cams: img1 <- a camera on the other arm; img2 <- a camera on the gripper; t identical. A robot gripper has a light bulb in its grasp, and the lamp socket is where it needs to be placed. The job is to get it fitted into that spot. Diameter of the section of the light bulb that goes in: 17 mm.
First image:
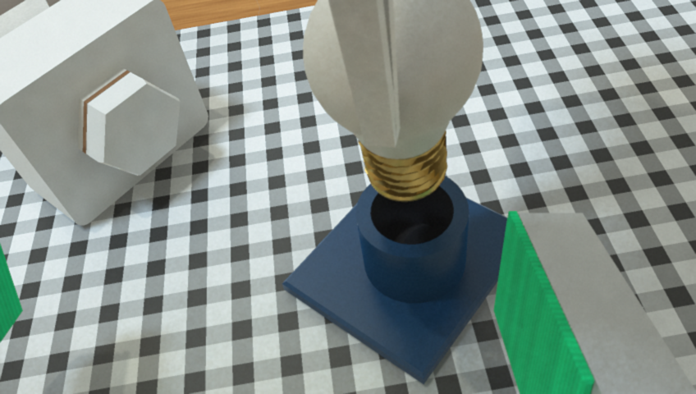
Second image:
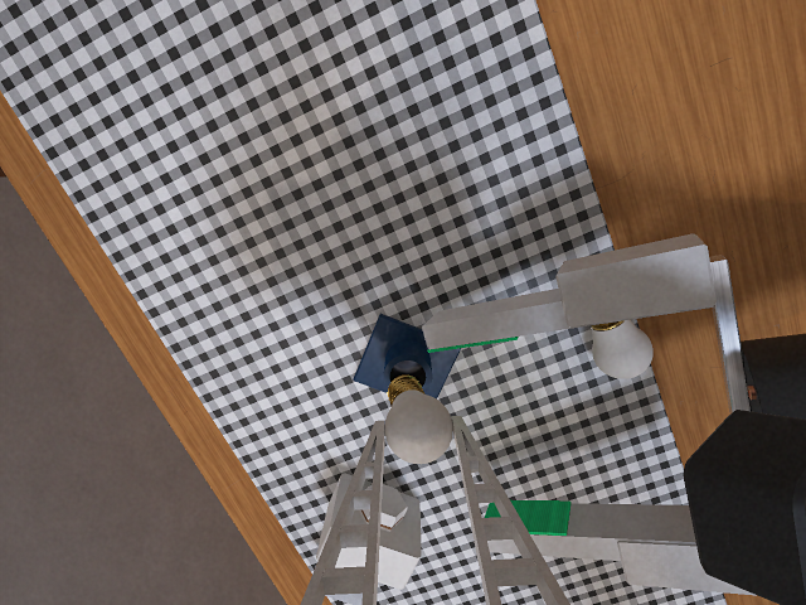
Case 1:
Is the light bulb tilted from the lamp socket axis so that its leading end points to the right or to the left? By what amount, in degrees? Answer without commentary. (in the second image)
Left, 10.4 degrees
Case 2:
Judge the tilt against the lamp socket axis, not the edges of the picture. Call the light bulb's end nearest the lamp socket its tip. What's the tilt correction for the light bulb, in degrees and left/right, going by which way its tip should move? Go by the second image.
10.4° right
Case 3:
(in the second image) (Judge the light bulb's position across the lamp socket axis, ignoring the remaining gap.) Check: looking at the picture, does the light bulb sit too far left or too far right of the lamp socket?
Too far left
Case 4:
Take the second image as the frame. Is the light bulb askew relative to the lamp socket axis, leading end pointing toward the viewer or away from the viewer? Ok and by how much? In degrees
Away, 1.3 degrees
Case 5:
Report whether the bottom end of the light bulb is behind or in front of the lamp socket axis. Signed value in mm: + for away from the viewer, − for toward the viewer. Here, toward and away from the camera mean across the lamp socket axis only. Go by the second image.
1.1
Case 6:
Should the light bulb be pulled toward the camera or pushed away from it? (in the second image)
pulled
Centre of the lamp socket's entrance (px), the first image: (411, 210)
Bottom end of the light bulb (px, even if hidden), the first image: (406, 167)
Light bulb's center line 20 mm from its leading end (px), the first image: (399, 109)
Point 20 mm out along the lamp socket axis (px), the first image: (408, 147)
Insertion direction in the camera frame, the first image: [0.11, 0.63, 0.77]
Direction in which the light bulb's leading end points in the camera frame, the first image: [0.14, 0.48, 0.87]
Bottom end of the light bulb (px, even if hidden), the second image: (404, 390)
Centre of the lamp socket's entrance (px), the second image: (407, 377)
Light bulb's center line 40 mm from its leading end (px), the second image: (421, 434)
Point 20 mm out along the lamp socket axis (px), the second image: (407, 396)
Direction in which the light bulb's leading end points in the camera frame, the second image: [-0.15, -0.30, 0.94]
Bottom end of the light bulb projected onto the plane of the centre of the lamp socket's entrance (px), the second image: (404, 379)
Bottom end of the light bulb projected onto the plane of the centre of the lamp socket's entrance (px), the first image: (408, 203)
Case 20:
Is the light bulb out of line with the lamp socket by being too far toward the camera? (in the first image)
No
